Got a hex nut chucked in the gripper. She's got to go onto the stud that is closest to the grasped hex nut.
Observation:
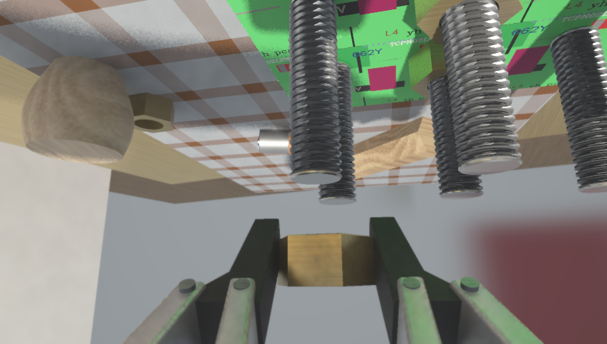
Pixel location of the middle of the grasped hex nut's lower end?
[324, 238]
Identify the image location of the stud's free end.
[315, 179]
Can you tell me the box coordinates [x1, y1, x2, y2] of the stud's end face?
[291, 173, 340, 184]
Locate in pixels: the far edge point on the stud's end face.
[316, 184]
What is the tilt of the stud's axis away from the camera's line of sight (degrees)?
77°
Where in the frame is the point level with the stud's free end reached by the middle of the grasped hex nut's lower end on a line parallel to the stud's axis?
[322, 183]
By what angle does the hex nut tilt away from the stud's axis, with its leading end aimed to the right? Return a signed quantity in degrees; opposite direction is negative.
0
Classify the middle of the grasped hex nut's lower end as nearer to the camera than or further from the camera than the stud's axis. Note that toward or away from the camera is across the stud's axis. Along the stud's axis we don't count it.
further
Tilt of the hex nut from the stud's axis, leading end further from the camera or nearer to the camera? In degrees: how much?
further, 2°
